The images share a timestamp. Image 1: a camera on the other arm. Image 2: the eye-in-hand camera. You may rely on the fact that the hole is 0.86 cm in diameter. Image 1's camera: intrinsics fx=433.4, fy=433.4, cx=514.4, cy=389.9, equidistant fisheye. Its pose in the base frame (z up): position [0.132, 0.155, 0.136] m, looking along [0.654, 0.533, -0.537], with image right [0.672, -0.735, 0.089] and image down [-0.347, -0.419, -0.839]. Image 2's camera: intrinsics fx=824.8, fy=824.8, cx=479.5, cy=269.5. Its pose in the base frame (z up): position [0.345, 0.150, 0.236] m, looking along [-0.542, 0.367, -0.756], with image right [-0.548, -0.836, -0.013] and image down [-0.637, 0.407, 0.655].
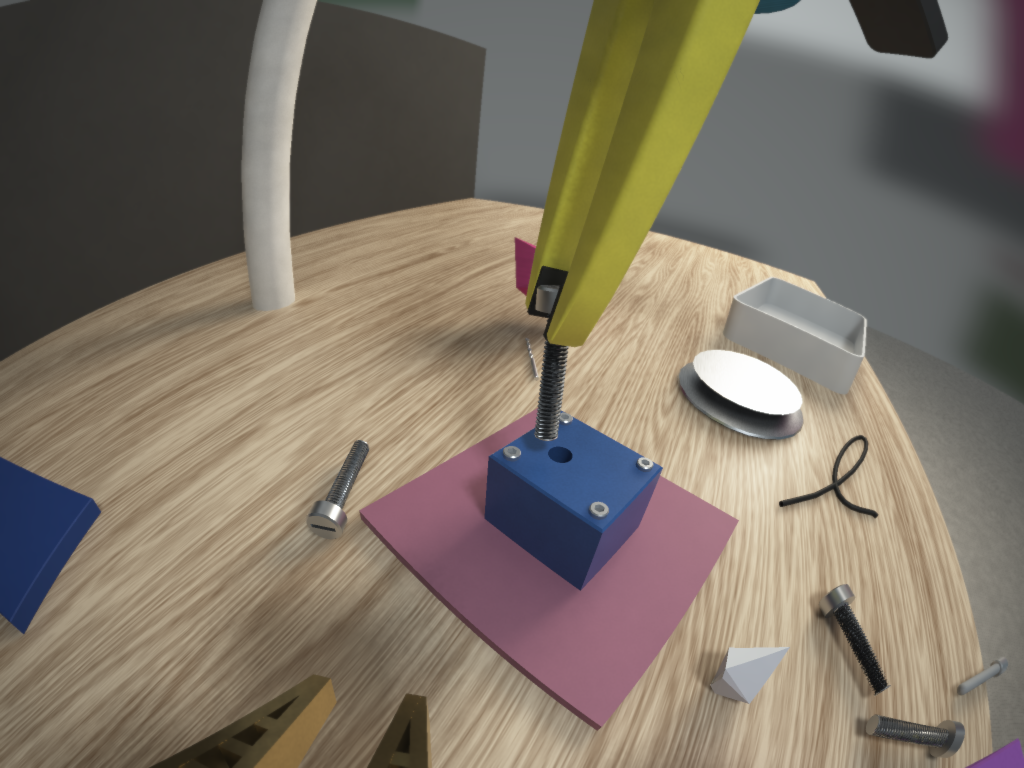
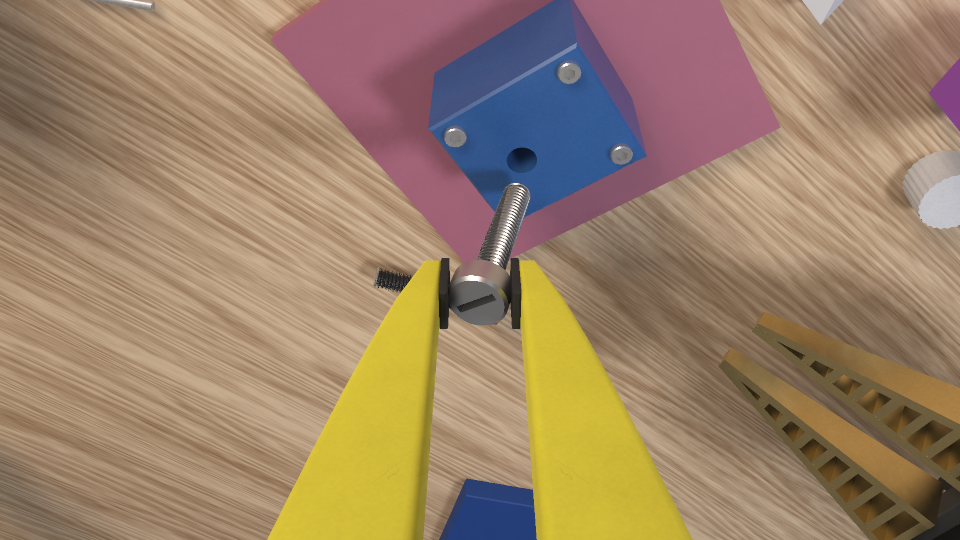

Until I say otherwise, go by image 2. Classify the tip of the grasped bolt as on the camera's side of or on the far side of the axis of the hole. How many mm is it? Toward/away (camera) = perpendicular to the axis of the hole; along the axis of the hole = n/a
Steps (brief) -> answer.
Image 2: tip at (517, 194), hole at (521, 160)
Image 1: tip at (545, 436), hole at (560, 454)
Let g be the gap along the axis, d the offset away from image 2's camera, and s the offset to the right in image 2
s ≈ -1.6 mm
In image 2 it looks 9.3 mm out along the axis: 0.55 g + 0.84 d + 0.01 s = 9.3
In image 1 it looks 5.0 mm out along the axis: 0.77 g - 0.32 d - 0.55 s = 5.0
Solving: g = 7.8 mm, d = 6.0 mm
Answer: far side, 6.0 mm
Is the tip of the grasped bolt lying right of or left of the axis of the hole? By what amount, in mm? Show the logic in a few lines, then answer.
Tip at (517, 194), hole at (521, 160)
Gap along the axis ≈ 7.9 mm
Pushed straight in, it lands at (517, 178)
Its miss has a component of 5.6 px left
Scale that way ≈ 3.5 px/mm
Offset = 5.6 / 3.5 = 1.6 mm
Answer: left, 1.6 mm
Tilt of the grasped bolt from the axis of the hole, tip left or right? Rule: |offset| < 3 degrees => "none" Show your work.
Tip at (517, 194)
30 mm back along its center line: (494, 256)
If it were straight, that would be at (520, 263)
The difference has a component of 25.7 px left
At about 3.95 px/mm, that's 25.7 / 3.95 = 6.5 mm
Its back end leans asin(6.5 / 30) = 13° that way, so its tip points right
Answer: right
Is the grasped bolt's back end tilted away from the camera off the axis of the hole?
no
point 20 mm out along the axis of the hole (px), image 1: (569, 407)
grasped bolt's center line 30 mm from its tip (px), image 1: (556, 348)
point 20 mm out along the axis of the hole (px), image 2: (523, 202)
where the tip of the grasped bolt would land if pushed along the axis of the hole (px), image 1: (542, 454)
